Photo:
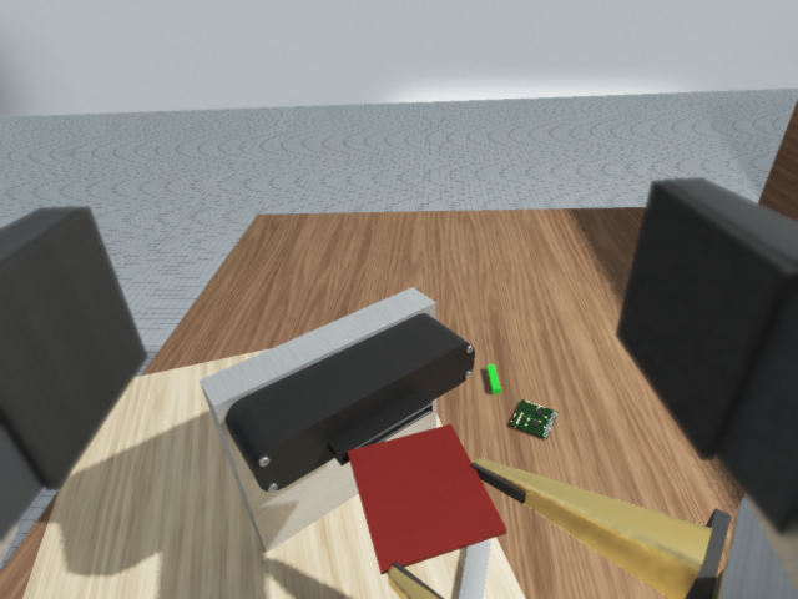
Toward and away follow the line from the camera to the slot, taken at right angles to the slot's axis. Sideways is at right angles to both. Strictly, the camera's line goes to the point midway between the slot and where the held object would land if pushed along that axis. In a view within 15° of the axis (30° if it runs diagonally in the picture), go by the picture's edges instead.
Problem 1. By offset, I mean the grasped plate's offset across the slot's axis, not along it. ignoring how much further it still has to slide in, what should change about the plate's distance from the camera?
make it farther
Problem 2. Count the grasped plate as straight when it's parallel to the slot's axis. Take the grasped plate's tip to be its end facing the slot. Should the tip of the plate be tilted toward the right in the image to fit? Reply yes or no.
no
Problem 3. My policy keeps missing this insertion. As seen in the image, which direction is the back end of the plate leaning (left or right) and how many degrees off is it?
Left, 17 degrees
